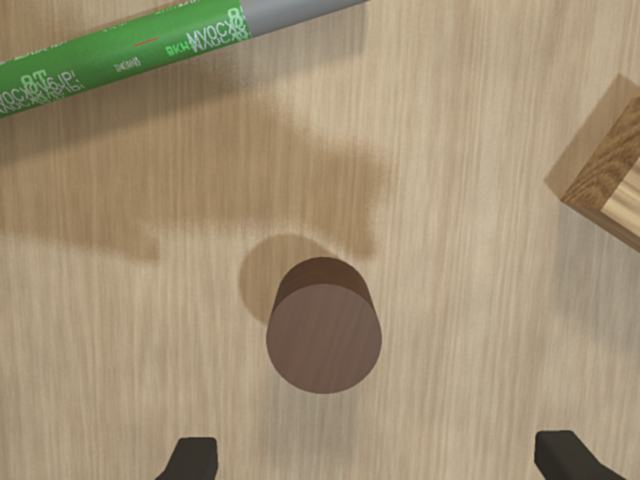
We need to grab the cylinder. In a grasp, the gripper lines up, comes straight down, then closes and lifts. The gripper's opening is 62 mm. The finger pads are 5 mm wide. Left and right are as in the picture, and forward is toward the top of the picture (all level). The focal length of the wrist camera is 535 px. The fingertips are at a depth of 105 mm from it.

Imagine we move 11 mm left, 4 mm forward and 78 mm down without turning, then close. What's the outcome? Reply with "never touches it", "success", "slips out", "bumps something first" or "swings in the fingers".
success
